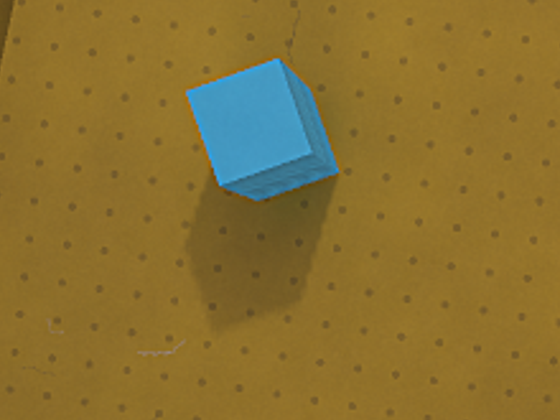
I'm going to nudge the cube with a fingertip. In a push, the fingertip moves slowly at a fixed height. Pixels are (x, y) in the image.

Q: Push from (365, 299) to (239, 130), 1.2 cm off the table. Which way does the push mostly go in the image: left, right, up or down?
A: up

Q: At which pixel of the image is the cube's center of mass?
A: (267, 134)

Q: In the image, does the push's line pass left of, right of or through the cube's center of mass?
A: Left of it

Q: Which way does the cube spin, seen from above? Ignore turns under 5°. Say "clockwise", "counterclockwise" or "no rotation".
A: clockwise
